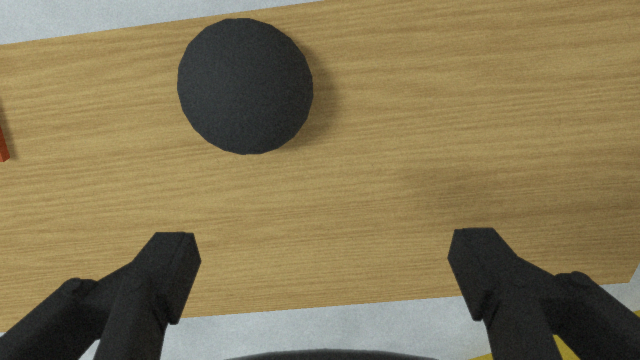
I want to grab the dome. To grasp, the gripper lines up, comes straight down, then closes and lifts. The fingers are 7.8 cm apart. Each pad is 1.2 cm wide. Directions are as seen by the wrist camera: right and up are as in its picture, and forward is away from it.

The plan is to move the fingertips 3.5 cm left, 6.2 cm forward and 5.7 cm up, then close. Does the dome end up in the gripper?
No

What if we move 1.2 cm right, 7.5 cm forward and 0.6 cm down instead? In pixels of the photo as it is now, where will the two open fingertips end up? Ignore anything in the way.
(270, 230) and (419, 228)

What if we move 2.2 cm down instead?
(198, 316) and (450, 313)
